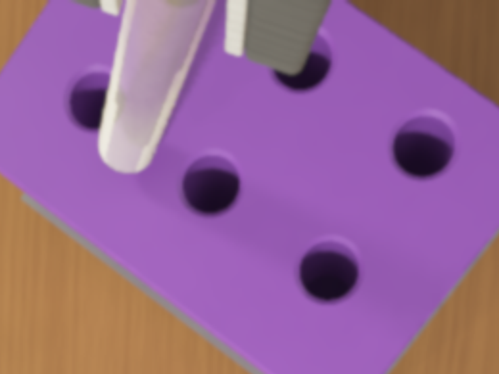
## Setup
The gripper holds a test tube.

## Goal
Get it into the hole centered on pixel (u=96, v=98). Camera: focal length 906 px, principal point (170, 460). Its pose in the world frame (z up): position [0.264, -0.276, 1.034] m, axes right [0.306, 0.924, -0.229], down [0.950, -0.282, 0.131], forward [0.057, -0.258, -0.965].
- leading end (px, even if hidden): (126, 146)
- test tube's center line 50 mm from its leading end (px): (163, 21)
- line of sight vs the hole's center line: 24°
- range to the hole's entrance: 18.8 cm
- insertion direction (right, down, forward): [0.16, -0.04, 0.99]
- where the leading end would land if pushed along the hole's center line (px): (132, 154)
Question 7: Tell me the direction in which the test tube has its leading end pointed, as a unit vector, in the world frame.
[0.00, -0.38, -0.92]
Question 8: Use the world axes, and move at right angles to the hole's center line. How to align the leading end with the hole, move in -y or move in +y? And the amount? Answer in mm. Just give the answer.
-y, 3.6 mm
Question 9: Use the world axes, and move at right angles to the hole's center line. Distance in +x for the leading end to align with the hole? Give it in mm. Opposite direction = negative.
-12.4
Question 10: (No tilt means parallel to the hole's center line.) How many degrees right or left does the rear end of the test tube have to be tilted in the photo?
18° left.
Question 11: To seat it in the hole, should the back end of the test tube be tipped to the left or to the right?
left
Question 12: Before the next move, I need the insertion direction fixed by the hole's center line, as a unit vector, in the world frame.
[0.07, -0.10, -0.99]
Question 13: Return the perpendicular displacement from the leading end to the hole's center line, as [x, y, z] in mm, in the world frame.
[-12.4, -3.6, -0.5]
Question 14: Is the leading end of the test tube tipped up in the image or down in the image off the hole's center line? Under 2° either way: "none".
none
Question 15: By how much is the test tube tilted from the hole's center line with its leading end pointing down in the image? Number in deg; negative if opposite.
1
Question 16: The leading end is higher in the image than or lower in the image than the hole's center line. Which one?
lower
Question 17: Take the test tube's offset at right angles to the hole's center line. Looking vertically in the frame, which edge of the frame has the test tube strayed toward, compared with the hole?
The bottom edge
